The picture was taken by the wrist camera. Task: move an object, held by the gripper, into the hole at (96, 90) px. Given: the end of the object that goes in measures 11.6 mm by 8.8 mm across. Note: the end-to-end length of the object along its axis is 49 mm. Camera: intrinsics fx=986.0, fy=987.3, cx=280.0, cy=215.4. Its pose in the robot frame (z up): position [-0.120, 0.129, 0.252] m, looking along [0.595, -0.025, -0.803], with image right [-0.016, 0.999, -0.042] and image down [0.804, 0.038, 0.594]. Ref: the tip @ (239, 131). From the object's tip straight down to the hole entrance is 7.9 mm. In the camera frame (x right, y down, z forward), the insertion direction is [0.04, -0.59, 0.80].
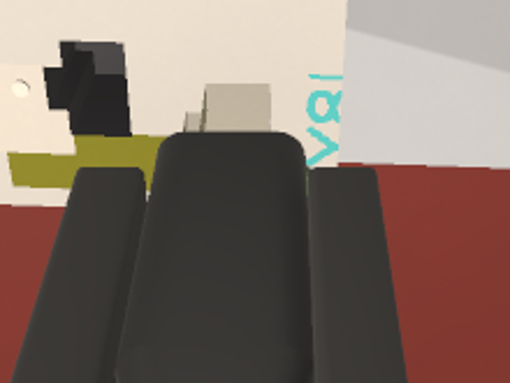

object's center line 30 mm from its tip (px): (226, 316)
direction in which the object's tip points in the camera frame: [0.00, -0.57, 0.82]
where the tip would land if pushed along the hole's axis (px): (244, 94)
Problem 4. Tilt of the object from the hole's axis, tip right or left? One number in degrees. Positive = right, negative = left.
-1.9
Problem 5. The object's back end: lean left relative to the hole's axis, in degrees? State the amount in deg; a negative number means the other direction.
-1.9
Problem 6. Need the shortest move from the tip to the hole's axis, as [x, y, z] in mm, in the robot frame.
[0.1, -16.8, 0.0]
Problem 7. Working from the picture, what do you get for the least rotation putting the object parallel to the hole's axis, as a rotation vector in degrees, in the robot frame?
[2, 2, 0]
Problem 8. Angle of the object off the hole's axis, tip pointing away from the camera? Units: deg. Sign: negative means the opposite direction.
2.2
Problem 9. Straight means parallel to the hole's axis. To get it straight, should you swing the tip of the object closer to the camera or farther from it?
closer
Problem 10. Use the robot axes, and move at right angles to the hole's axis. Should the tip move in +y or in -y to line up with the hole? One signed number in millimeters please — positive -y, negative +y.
16.8
